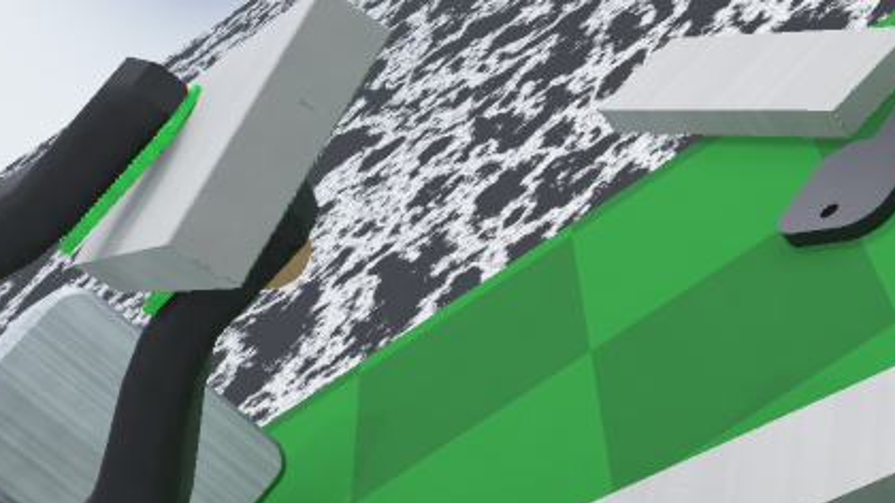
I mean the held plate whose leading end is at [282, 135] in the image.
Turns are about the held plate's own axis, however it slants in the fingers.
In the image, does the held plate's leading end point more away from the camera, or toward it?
Toward
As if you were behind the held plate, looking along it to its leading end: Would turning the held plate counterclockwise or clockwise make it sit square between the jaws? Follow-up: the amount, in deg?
Counterclockwise, 8°
